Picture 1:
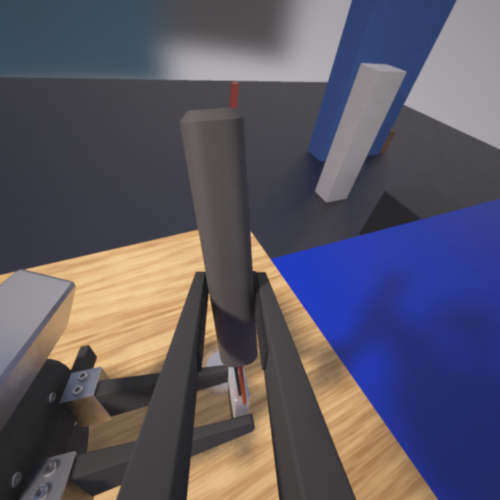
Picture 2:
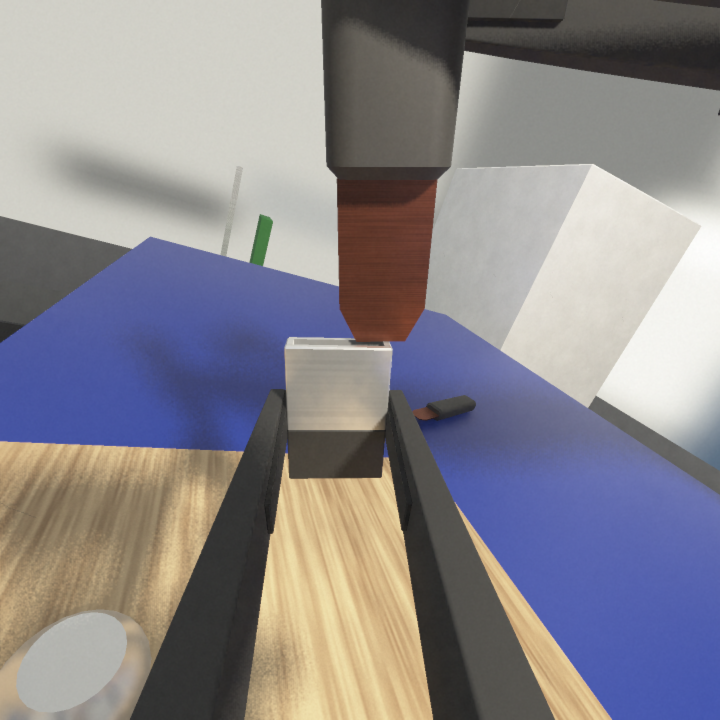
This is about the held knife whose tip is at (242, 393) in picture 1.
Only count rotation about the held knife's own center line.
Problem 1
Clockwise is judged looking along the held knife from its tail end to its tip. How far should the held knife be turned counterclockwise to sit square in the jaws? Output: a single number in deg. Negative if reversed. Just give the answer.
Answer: -5.3
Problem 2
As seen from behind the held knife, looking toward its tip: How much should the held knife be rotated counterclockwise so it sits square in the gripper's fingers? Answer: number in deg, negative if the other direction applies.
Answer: -5.3
